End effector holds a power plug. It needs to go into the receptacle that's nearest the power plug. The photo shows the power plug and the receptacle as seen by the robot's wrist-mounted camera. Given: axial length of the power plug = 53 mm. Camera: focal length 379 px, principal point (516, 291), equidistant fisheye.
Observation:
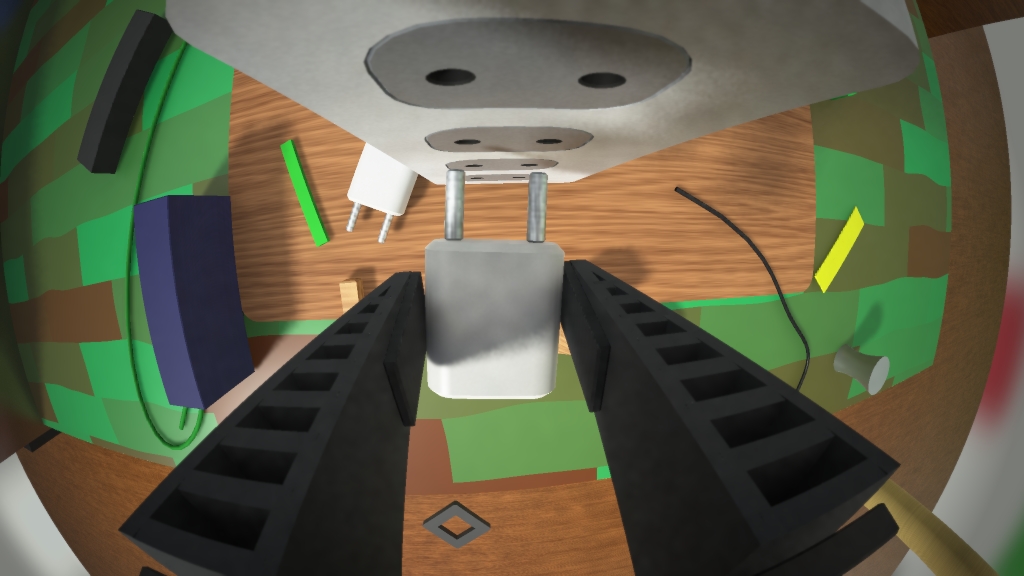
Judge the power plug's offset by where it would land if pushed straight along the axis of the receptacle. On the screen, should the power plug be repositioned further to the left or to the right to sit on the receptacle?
It should be repositioned further to the right.
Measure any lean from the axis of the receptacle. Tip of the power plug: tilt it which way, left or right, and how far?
3.1° to the left
